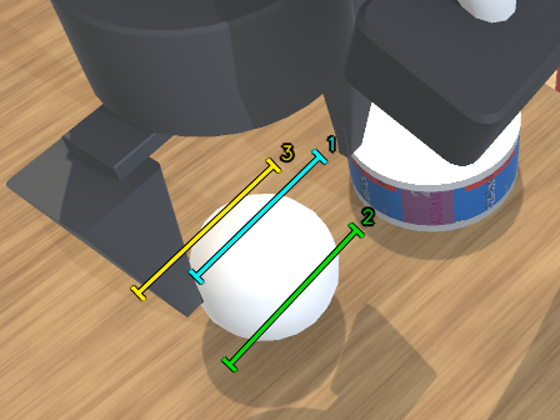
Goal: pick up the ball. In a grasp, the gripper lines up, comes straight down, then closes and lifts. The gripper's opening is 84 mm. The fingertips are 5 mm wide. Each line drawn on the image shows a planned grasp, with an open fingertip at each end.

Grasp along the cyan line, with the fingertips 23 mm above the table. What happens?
A finger hits the ball on the way in.
